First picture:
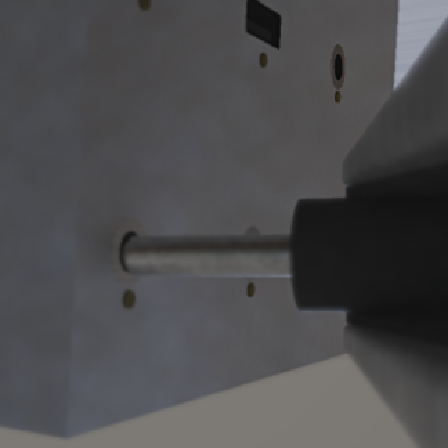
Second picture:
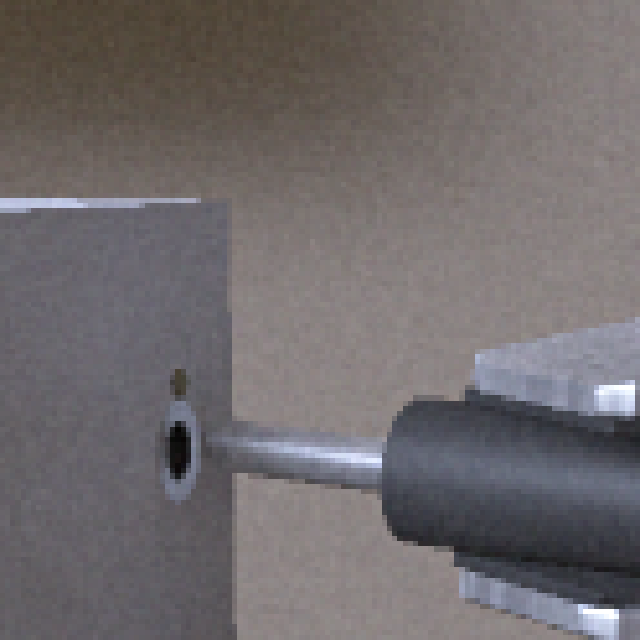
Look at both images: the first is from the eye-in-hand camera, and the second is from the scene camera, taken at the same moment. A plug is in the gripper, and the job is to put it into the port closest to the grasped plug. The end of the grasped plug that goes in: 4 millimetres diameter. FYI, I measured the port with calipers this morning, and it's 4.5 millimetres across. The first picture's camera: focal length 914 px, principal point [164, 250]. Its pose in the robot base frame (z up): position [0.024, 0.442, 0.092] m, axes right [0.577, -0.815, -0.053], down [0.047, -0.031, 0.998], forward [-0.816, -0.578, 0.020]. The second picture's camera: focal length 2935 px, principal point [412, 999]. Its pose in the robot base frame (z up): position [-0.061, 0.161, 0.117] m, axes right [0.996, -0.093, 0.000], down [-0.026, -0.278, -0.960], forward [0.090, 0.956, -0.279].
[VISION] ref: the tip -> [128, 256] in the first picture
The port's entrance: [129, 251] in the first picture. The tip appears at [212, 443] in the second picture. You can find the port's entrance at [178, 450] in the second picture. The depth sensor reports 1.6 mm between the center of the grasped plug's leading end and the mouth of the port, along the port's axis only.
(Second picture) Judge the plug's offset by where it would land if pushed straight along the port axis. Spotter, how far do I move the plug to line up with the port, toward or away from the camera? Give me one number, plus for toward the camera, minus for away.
+2.8 mm

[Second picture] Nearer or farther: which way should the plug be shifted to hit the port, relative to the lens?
Nearer

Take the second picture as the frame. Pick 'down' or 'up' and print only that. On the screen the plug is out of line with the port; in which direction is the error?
up

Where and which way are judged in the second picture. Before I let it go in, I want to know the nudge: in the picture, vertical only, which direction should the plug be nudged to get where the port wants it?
Down

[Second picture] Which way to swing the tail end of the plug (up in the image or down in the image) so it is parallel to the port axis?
up

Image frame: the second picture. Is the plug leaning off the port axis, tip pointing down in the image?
no

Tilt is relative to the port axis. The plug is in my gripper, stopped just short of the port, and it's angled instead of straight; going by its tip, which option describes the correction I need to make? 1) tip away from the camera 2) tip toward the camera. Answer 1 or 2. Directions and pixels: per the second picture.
2

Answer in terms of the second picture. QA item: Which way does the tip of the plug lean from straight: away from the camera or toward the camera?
The tip leans 8° away from the camera.

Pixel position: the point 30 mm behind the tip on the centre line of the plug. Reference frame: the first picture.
[432, 254]

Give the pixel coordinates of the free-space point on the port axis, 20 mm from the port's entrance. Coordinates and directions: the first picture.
[309, 263]

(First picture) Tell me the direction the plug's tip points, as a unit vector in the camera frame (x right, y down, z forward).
[-0.94, 0.01, 0.35]

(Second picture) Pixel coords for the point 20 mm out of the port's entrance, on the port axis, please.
[422, 460]

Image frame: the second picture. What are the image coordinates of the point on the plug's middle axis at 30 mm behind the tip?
[559, 489]

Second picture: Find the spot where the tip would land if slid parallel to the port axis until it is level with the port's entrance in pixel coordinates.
[194, 442]

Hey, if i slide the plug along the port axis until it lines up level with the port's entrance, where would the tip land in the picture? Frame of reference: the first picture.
[115, 255]
